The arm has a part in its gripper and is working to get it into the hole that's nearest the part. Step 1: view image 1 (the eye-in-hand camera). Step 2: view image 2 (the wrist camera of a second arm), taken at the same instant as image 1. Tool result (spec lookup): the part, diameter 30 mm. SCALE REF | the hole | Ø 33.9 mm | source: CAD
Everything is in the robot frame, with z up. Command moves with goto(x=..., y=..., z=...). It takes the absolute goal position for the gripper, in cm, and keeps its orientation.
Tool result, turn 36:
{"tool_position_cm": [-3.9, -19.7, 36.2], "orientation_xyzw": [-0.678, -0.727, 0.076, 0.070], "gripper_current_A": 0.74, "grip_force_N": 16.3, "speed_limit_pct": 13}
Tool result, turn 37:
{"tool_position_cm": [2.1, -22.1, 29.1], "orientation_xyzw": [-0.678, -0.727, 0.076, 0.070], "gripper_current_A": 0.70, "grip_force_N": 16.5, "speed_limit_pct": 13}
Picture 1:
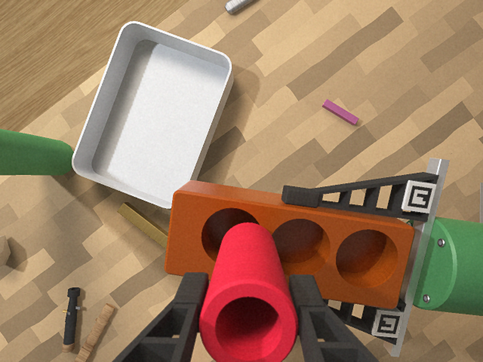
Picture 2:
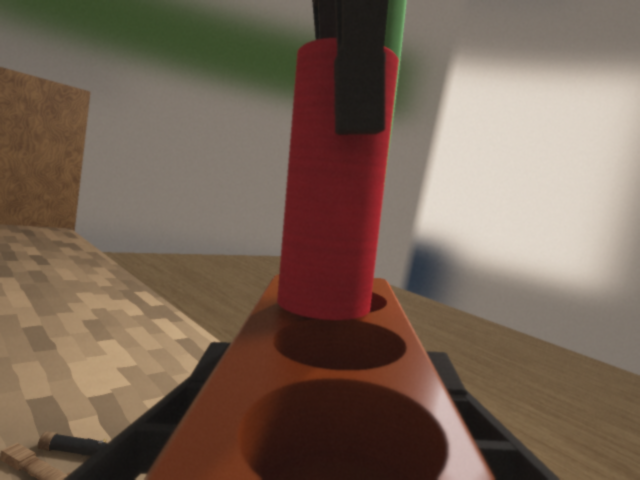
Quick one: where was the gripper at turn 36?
[-3.9, -19.7, 36.2]
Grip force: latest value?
16.5 N
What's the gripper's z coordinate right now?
29.1
